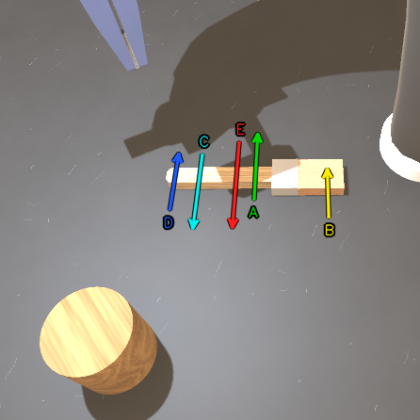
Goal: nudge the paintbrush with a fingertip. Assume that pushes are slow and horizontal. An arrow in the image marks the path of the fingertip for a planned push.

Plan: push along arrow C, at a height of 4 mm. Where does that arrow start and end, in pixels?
From (202, 154) to (192, 227)

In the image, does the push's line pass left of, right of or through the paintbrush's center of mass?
Left of it

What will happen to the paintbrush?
It slides, and turns counterclockwise by about 35° (seen from above).
